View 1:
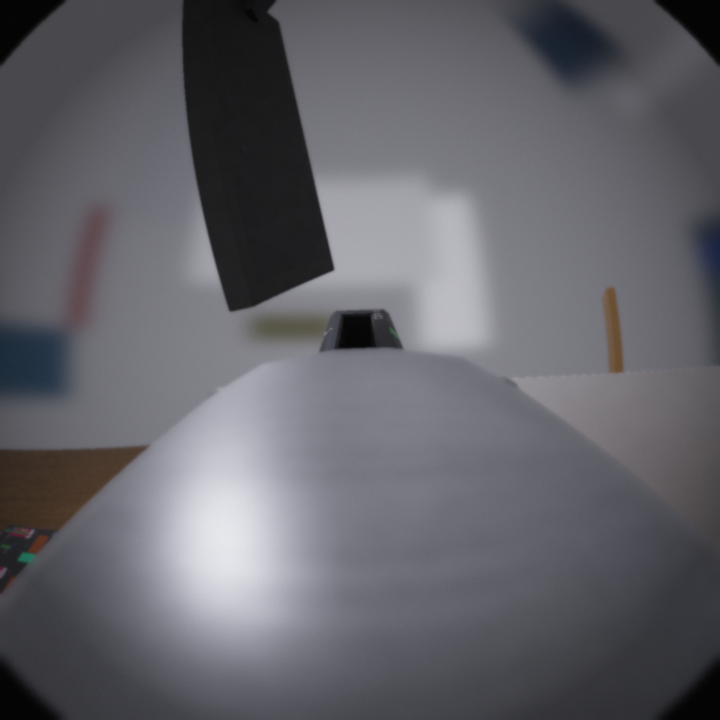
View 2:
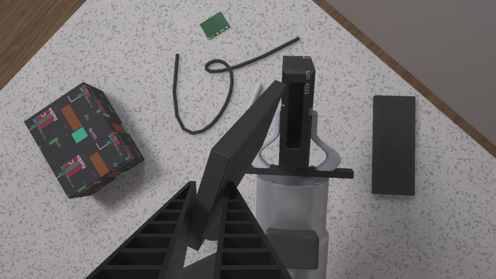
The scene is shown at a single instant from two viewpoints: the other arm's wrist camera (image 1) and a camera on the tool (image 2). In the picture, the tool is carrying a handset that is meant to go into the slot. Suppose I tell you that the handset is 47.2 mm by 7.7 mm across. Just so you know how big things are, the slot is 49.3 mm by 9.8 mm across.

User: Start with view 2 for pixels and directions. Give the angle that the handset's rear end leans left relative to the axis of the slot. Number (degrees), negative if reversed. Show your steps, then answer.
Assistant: Tip at [268, 113]
50 mm back along its center line: [249, 140]
If it were straight, that would be at [264, 142]
The difference has a component of 15.4 px left
At about 1.81 px/mm, that's 15.4 / 1.81 = 8.5 mm
Its rear end leans asin(8.5 / 50) = 10° that way, so its tip points right
So: 10
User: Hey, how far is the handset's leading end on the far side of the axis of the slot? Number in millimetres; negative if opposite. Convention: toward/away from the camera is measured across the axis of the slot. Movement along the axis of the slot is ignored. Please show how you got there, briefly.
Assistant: View 2: tip at [268, 113], slot at [294, 117]
View 1: tip at [292, 286], slot at [357, 336]
Let g be the gap along the axis, d the offset away from view 2's camera, and s the offset to the right in view 2
s ≈ -18.1 mm
In view 2 it looks -3.5 mm out along the axis: 0.33 g + 0.94 d + 0.1 s = -3.5
In view 1 it looks 15.5 mm out along the axis: 0.95 g - 0.33 d = 15.5
Solving: g = 14.0 mm, d = -6.7 mm
So: -6.7
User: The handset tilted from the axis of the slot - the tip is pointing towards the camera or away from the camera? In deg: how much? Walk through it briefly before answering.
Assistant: Tip at [268, 113]
50 mm back along its center line: [249, 140]
If it were straight, that would be at [264, 142]
The difference has a component of 0.9 px towards the camera
At about 1.67 px/mm, that's 0.9 / 1.67 = 0.5 mm
Its rear end leans asin(0.5 / 50) = 1° that way, so its tip points away from the camera
So: away, 1°
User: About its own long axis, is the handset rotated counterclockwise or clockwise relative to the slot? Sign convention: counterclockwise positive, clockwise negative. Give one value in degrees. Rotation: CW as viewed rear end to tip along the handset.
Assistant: -18
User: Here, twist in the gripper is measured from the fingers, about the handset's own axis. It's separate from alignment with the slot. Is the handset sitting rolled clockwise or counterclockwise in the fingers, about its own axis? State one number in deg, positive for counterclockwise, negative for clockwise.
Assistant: -19
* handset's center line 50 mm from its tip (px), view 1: [256, 130]
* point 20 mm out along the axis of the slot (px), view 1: [354, 263]
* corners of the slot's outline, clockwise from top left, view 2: [289, 83], [303, 83], [299, 149], [286, 148]
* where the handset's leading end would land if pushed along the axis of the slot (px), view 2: [269, 107]
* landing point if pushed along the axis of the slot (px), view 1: [297, 331]
